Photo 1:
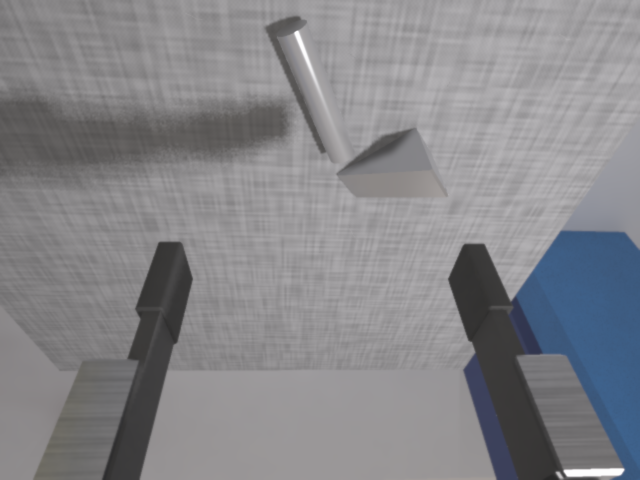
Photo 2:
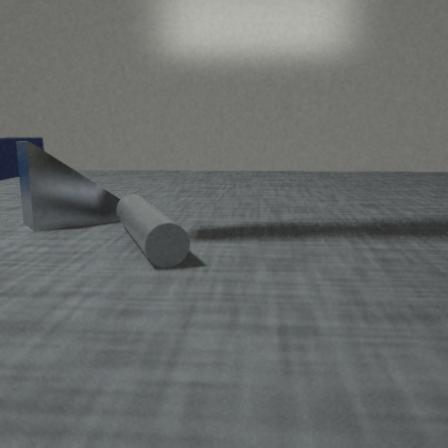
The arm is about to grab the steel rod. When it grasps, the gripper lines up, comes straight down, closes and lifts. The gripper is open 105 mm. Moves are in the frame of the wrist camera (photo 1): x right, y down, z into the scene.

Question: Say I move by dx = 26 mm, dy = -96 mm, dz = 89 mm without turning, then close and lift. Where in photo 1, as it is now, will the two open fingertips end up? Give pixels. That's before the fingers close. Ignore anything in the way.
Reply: [279, 96] and [447, 100]

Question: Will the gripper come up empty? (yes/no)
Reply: no

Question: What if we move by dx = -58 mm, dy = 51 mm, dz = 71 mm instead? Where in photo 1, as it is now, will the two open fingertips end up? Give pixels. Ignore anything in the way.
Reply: [128, 344] and [312, 342]

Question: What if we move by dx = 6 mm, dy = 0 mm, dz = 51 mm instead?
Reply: [233, 255] and [433, 256]

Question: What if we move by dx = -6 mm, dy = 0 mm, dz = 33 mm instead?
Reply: [198, 257] and [417, 258]

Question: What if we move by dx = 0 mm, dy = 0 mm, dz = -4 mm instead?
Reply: [184, 261] and [458, 262]

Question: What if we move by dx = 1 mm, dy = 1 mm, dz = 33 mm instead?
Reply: [213, 258] and [433, 259]

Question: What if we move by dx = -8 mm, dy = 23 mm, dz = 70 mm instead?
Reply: [216, 295] and [399, 295]

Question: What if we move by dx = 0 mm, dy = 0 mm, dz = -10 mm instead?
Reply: [179, 262] and [463, 263]

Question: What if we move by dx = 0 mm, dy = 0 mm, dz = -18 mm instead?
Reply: [170, 264] and [471, 264]
